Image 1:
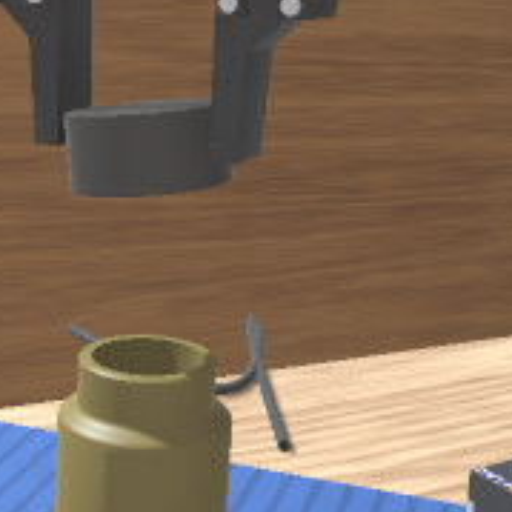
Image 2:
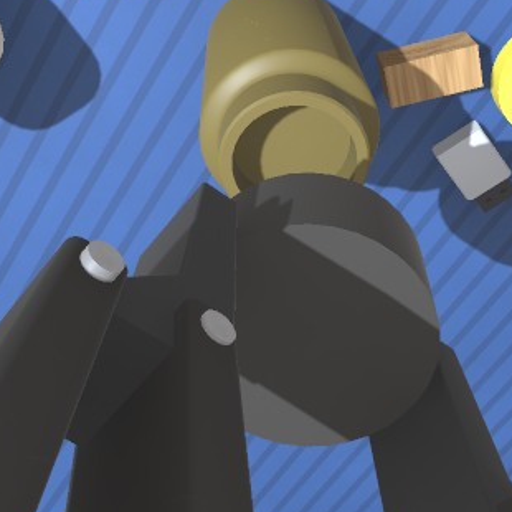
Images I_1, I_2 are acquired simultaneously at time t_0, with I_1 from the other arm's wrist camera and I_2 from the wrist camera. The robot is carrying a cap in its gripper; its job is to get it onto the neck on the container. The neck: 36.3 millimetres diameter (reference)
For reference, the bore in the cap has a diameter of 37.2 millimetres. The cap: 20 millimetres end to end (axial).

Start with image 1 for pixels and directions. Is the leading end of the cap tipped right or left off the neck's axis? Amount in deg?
6.9 degrees right
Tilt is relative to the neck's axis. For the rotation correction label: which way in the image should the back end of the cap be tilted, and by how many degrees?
Right, 6.9°
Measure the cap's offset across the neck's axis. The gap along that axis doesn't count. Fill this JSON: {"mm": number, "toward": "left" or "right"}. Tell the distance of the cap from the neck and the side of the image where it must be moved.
{"mm": 1, "toward": "right"}
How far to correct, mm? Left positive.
-1 mm
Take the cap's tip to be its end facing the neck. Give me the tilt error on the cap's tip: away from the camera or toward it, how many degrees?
Toward the camera, 3.0°
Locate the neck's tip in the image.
(148, 356)
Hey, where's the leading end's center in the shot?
(151, 184)
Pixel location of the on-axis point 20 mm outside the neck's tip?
(151, 282)
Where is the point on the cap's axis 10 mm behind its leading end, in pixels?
(148, 145)
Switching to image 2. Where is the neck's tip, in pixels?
(294, 163)
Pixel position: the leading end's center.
(308, 277)
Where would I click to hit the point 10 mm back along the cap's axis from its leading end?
(307, 307)
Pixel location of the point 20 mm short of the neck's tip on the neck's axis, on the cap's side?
(301, 206)
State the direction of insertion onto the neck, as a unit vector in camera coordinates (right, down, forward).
[-0.04, -0.43, 0.90]
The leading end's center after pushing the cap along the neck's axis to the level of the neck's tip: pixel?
(290, 163)
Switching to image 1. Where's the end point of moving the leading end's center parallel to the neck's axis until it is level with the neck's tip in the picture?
(144, 356)
